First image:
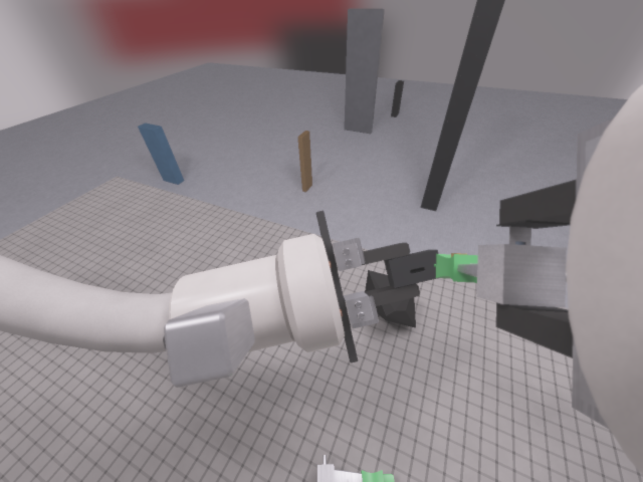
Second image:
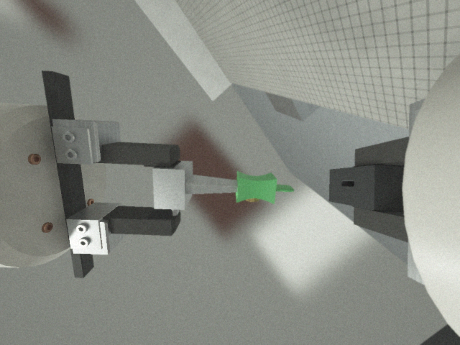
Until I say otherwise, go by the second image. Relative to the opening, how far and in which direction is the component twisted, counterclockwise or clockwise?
It's twisted 16° clockwise.

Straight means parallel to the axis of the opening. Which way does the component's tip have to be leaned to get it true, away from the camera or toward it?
Away

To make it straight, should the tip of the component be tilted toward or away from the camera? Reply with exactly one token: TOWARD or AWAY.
AWAY

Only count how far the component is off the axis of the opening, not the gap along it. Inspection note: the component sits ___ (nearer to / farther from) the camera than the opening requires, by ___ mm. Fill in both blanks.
Farther from, 5.2 mm

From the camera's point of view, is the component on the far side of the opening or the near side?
The far side

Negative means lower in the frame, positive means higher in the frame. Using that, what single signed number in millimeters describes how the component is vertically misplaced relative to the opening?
-4.0 mm

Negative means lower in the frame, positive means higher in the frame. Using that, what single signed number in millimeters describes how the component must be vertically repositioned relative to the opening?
+4.0 mm
